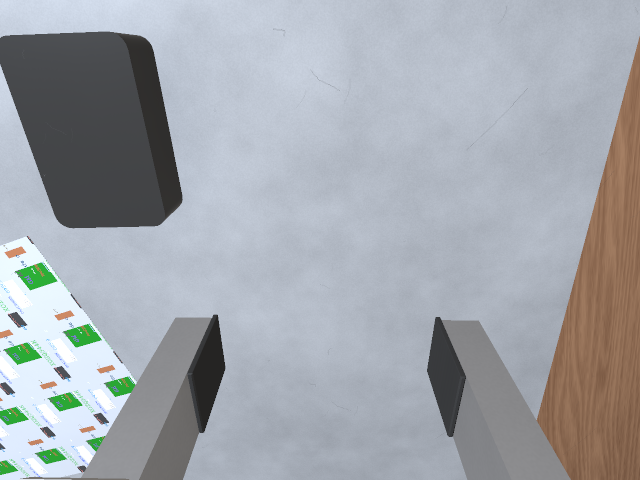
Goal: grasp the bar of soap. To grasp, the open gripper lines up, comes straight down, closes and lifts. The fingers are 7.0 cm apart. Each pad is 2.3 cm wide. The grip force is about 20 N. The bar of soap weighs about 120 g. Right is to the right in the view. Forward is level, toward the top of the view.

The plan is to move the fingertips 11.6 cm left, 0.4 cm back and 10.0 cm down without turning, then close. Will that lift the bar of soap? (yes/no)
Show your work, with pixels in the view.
Open fingertips: (68, 229) and (187, 230)
Their height above the table: 1.2 cm
Way in: clear.
The fingers overlap it by 1.5 cm from their tips.
They meet a corner or a slope.
That's too steep for friction to hold.
Answer: no

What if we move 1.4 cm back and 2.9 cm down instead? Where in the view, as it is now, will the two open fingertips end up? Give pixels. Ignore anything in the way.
(243, 321) and (409, 323)

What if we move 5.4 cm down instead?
(251, 263) and (402, 264)

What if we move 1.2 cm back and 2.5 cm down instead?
(240, 324) and (412, 326)

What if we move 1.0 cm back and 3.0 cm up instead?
(199, 443) and (452, 448)
